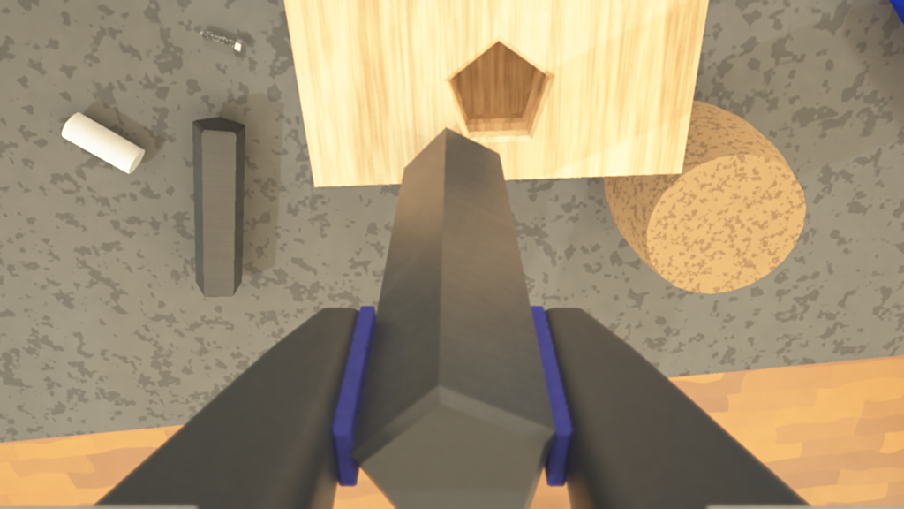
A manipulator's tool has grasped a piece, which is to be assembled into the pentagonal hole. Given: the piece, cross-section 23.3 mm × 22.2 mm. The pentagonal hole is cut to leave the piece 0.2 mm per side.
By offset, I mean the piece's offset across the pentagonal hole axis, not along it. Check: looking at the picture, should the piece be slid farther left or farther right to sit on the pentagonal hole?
Farther right
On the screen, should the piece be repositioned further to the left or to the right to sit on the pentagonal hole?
It should be repositioned further to the right.
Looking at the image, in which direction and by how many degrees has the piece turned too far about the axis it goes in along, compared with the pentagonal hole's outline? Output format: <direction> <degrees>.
counterclockwise 7
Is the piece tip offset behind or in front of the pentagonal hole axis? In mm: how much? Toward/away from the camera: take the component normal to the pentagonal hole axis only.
Behind, 16 mm
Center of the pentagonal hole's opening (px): (499, 96)
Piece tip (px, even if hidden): (454, 173)
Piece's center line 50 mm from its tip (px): (454, 281)
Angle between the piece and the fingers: 0°
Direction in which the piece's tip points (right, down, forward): [0.00, -0.49, 0.87]
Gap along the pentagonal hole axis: 3 mm
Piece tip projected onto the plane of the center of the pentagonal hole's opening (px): (454, 168)
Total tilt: 0°
